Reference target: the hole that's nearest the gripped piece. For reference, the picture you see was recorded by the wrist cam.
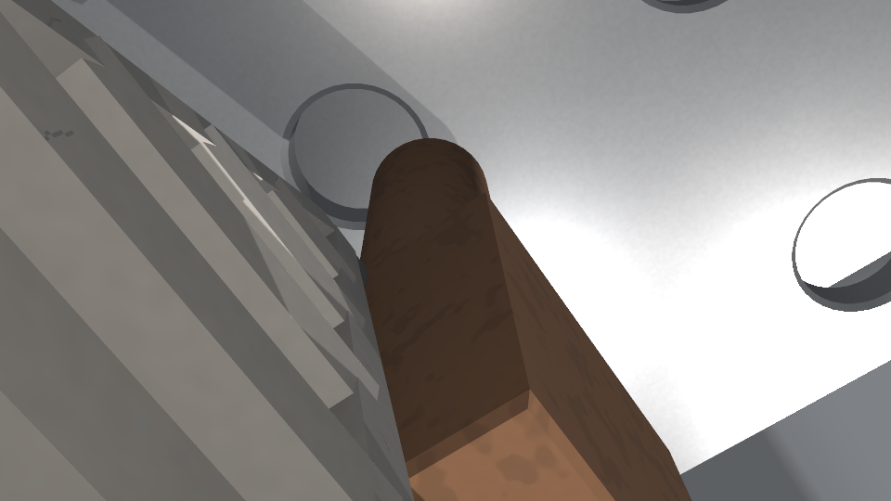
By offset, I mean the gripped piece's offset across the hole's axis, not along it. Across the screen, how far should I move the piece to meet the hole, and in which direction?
11 mm to the left
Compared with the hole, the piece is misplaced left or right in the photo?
Right
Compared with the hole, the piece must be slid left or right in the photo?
Left
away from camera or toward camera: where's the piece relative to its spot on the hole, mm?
away from camera, 2 mm
